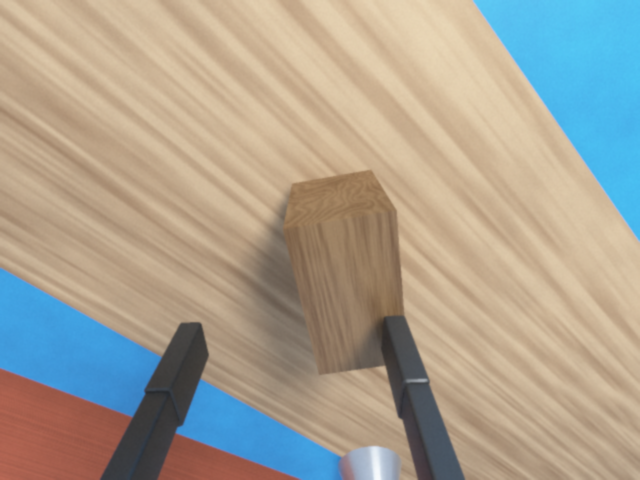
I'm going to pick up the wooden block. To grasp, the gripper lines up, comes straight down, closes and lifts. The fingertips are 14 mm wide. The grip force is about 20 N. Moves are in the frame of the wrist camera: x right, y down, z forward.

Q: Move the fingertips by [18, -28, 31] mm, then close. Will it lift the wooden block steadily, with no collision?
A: Yes.

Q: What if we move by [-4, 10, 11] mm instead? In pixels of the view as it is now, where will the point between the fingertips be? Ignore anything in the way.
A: [287, 353]

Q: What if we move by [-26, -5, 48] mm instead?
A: [250, 298]

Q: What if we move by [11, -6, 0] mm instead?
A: [323, 321]

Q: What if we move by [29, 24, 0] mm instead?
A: [372, 401]

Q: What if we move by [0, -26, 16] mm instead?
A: [297, 262]

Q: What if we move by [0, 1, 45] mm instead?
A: [301, 311]

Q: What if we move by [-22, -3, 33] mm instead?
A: [253, 310]
